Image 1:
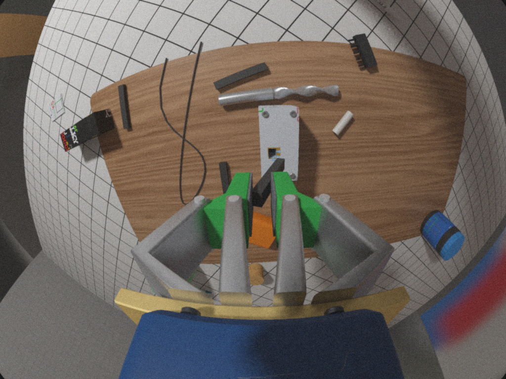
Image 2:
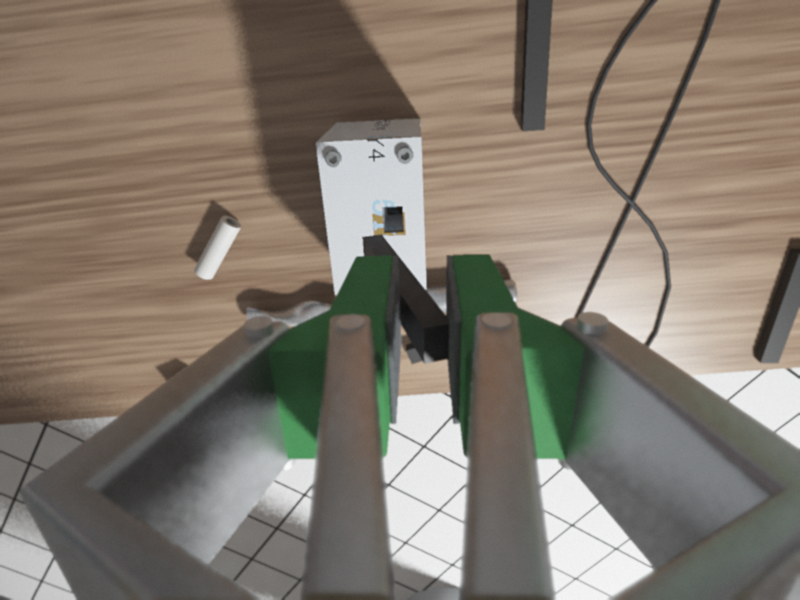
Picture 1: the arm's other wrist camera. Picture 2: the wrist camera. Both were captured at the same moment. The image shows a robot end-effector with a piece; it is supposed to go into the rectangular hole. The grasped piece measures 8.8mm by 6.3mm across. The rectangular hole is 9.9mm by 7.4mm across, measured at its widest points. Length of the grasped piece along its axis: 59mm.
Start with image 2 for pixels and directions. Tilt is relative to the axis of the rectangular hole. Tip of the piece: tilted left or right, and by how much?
Left by 18°
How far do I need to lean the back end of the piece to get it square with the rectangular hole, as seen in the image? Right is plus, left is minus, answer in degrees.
-18°
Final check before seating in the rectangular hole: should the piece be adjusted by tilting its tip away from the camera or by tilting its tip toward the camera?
It should be adjusted by tilting its tip 4° toward the camera.
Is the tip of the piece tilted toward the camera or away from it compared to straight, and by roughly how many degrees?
Away from the camera, 4°
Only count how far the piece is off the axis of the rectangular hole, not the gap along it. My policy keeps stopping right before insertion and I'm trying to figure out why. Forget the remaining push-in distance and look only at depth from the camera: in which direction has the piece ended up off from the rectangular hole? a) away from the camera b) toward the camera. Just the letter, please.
a
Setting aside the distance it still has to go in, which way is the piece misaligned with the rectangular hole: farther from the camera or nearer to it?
Farther
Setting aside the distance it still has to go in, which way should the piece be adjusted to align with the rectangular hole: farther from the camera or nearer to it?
Nearer
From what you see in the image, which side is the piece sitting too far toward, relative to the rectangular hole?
The left
